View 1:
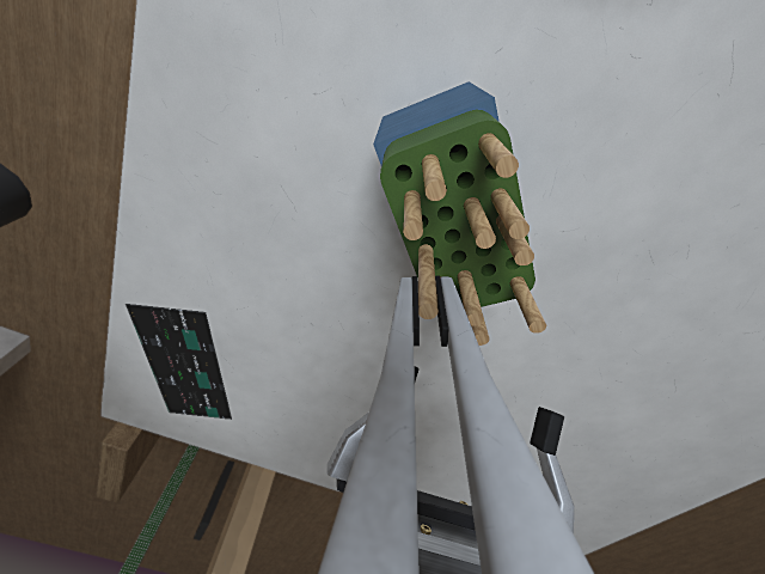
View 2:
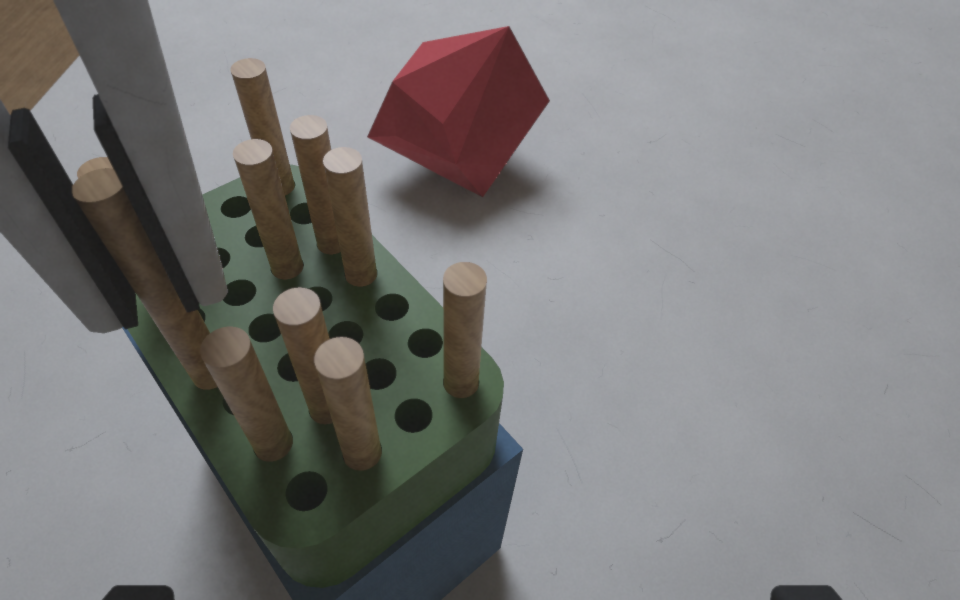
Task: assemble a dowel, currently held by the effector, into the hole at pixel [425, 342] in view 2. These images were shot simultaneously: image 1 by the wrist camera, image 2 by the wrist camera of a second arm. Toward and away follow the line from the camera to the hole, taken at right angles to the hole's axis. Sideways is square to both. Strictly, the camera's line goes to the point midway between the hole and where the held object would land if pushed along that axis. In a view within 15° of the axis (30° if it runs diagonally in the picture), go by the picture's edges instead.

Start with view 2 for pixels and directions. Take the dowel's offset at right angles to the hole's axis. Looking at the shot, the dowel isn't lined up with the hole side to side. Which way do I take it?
Right
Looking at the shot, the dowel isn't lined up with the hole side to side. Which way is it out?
Left
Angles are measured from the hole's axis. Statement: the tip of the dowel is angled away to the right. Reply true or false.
true
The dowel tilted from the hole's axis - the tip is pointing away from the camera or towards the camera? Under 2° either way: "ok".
towards
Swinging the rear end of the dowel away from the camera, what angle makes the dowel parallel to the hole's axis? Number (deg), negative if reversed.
-3
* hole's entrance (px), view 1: x=513, y=263
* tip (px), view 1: x=425, y=251
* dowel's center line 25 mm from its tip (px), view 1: x=426, y=276
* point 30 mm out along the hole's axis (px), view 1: x=530, y=299
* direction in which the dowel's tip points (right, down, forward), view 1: [0.09, -0.51, 0.85]
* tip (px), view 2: x=211, y=374
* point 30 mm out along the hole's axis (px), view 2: x=421, y=250
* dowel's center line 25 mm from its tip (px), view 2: x=165, y=296
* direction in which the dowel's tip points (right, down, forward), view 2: [0.00, 0.63, 0.78]
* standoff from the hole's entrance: 0.3 mm
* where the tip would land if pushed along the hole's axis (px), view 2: x=211, y=375
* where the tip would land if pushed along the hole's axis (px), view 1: x=425, y=250
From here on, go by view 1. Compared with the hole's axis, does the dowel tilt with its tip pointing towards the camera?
no
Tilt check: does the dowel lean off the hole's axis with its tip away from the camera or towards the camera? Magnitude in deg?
3° away
